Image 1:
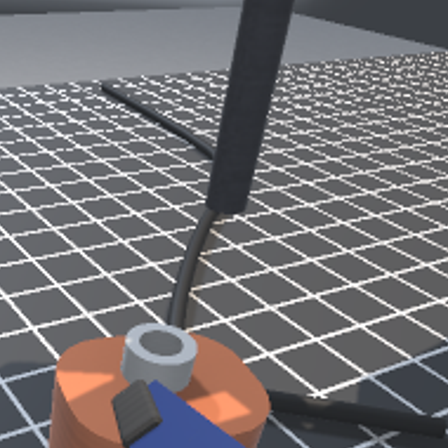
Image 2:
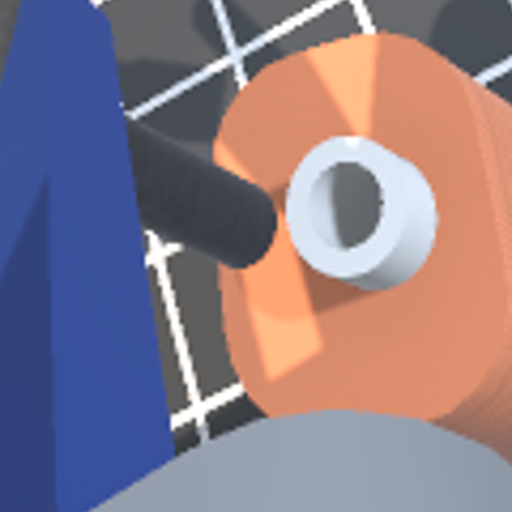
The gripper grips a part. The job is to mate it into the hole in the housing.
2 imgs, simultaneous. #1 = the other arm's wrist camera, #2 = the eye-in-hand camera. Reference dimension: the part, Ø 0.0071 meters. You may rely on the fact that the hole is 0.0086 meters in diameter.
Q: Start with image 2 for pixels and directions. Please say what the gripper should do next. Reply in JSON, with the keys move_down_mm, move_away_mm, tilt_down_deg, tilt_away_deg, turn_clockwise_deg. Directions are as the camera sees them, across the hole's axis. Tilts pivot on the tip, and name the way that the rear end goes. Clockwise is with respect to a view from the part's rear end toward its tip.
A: {"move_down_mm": -5.6, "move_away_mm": 6.3, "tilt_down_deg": 2, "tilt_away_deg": -1, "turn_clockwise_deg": 0}
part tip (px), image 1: [225, 205]
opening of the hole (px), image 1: [161, 342]
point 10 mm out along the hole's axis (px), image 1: [170, 299]
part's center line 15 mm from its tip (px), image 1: [244, 118]
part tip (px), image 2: [241, 225]
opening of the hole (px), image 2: [345, 204]
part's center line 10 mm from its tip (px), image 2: [179, 194]
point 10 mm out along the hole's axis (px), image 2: [298, 181]
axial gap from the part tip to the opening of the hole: 27 mm
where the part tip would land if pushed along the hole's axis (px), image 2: [378, 283]
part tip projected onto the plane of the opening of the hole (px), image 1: [194, 332]
